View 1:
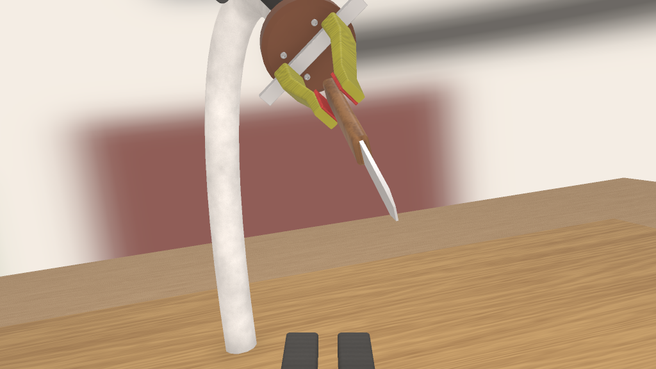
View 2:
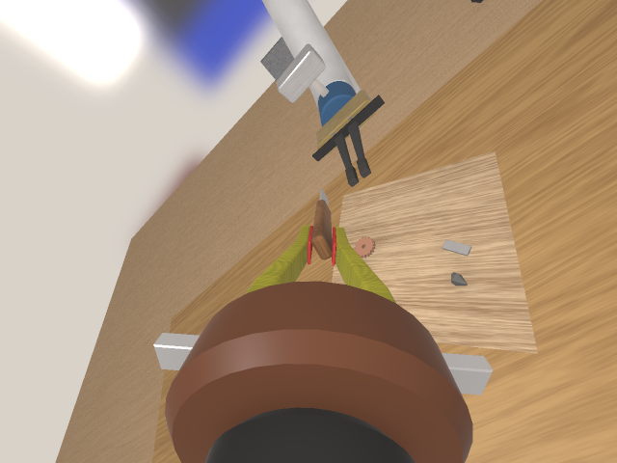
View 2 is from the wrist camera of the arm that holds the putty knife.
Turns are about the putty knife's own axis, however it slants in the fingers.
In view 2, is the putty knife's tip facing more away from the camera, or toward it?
away

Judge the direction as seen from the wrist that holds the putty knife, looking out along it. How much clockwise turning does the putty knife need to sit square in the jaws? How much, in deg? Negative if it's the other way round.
+29

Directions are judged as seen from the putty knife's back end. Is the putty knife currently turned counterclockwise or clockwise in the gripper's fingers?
counterclockwise

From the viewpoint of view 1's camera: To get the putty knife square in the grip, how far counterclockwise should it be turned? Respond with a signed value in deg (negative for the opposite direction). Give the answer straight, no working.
+29
